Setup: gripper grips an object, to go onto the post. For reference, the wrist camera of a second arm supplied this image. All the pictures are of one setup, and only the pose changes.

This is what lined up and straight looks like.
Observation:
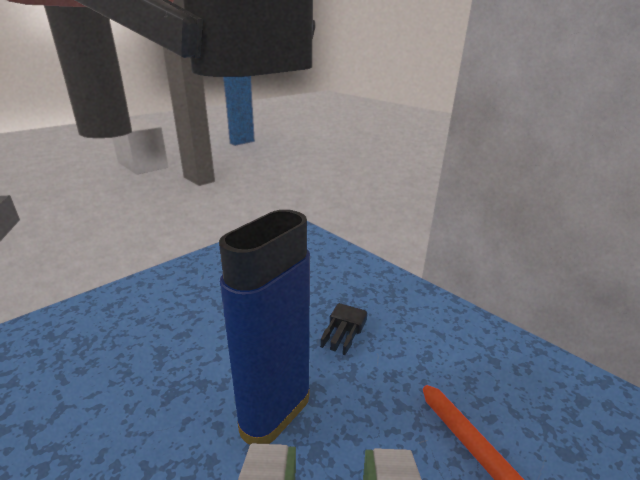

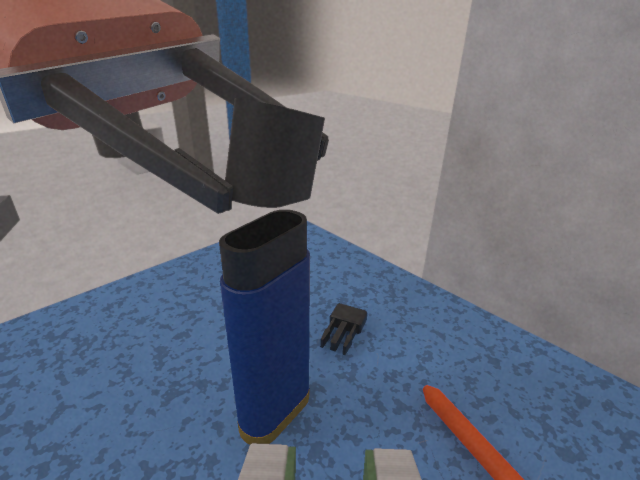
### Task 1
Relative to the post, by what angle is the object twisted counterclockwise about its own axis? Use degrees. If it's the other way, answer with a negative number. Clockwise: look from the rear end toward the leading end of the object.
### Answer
+15

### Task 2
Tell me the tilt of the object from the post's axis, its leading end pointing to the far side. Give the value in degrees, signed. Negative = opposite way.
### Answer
-12

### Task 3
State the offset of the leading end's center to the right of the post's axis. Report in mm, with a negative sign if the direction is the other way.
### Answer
+2.6

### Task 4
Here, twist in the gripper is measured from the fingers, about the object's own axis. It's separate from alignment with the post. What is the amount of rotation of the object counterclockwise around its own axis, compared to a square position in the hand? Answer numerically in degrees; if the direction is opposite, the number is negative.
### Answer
+15

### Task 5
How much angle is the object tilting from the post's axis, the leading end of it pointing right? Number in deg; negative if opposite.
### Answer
-11

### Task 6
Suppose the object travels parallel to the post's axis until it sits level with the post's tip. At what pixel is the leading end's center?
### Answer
(271, 230)

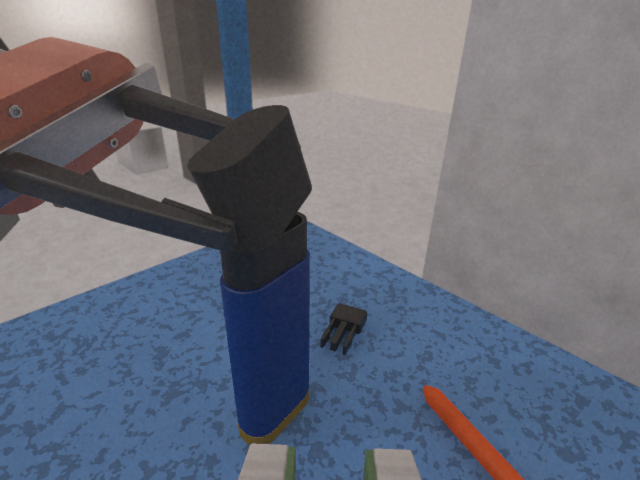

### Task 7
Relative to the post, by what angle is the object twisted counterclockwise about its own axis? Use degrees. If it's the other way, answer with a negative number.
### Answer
+12

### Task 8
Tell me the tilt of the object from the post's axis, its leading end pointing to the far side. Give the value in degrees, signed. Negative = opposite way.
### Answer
+8

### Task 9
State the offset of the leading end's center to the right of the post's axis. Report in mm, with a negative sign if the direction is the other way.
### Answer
+2.9

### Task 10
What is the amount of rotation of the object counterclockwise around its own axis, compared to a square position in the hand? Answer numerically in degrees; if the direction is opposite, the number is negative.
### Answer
0

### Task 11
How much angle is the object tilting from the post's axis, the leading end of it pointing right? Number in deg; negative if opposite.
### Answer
+16

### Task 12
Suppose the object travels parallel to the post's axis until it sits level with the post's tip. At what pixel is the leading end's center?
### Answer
(272, 234)

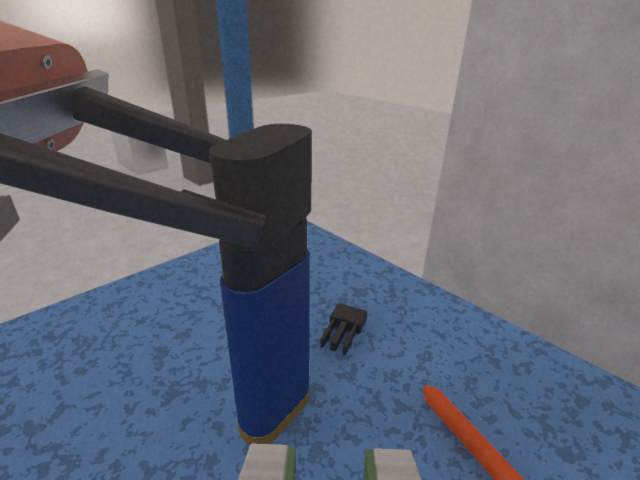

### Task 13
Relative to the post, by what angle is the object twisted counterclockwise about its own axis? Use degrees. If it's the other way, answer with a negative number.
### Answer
+10

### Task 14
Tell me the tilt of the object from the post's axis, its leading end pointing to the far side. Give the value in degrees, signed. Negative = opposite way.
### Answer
+1

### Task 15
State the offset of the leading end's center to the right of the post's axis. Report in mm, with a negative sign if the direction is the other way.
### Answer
+1.7

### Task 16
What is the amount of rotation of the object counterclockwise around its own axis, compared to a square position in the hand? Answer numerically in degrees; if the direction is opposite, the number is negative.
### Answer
-22

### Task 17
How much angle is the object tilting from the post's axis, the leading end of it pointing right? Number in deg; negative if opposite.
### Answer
+1

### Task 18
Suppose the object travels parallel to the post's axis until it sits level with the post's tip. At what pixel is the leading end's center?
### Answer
(270, 233)

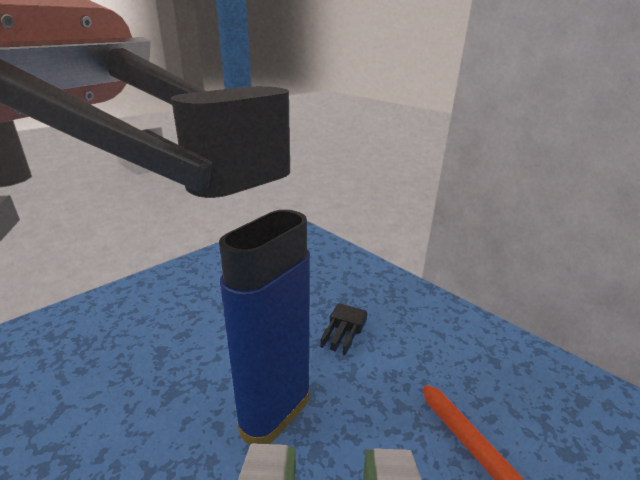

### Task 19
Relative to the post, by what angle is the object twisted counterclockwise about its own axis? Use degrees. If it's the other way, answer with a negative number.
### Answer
-7

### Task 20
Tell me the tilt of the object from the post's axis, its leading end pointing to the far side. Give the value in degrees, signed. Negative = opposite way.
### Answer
0

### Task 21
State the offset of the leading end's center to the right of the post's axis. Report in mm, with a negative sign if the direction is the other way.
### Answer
-8.4

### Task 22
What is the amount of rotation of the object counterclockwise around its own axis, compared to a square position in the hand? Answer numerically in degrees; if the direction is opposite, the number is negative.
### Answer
-23

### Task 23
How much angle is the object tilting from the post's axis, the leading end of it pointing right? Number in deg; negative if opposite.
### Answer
0

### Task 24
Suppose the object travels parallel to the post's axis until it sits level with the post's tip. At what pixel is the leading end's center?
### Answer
(244, 219)

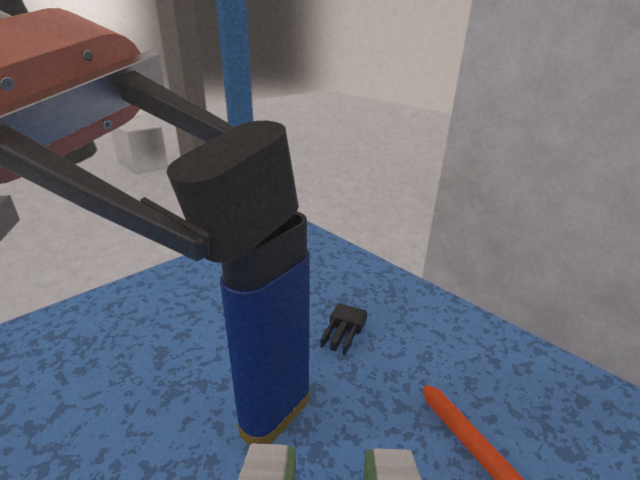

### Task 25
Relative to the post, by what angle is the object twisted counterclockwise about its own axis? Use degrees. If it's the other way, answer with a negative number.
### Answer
-1

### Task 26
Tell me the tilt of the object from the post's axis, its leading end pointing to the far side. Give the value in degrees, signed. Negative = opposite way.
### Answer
+9

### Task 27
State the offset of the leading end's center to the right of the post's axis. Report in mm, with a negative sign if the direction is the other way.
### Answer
-5.6

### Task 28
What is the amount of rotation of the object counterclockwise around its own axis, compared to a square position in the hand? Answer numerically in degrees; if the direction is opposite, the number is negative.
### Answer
-8

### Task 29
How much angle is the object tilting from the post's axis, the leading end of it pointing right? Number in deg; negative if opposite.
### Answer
+9

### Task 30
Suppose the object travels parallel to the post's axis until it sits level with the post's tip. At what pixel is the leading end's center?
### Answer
(251, 236)
